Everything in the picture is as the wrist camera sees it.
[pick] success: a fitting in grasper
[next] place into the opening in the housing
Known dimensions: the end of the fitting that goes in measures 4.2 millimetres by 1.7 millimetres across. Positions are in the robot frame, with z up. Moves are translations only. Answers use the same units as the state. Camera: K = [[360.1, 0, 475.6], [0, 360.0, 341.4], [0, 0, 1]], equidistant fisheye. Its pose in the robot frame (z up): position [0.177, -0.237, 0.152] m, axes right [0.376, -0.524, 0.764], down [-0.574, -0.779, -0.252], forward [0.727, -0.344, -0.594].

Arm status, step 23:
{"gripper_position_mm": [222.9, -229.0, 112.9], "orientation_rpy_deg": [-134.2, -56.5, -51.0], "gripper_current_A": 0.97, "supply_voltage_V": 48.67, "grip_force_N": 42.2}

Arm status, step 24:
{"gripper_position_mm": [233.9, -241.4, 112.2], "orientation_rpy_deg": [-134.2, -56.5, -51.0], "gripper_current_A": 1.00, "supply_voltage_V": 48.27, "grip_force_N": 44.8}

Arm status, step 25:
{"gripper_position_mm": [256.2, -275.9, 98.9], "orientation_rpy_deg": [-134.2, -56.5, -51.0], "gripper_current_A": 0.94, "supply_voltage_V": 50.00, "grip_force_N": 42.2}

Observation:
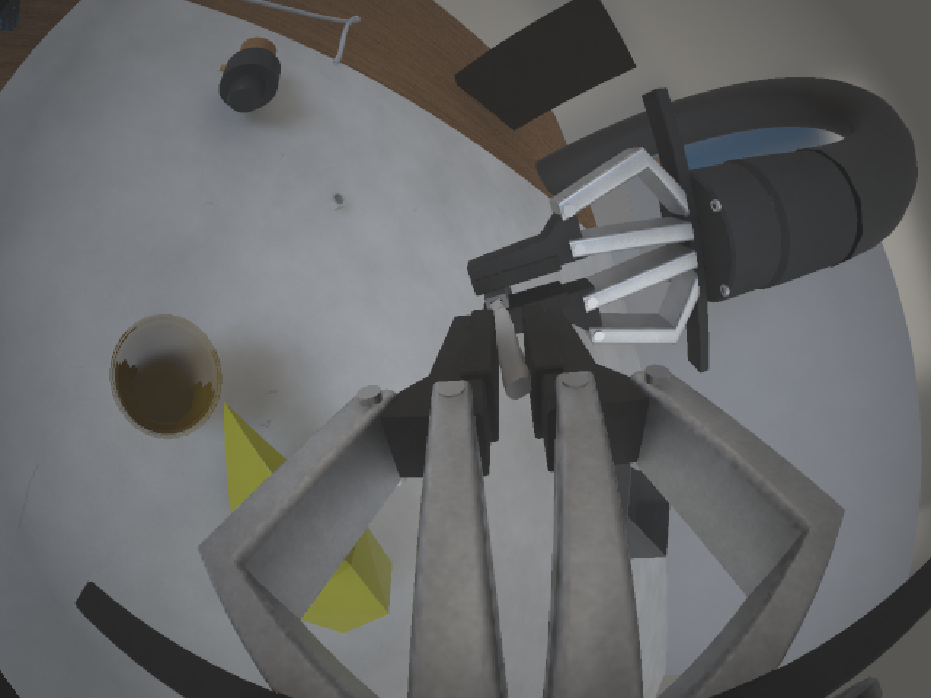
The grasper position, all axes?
[256.2, -275.9, 98.9]
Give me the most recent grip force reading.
42.2 N
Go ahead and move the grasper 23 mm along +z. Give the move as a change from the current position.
[0.0, 0.0, 23.0]
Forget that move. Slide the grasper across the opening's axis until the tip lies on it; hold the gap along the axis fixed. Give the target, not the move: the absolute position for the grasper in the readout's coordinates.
[256.1, -277.0, 98.6]
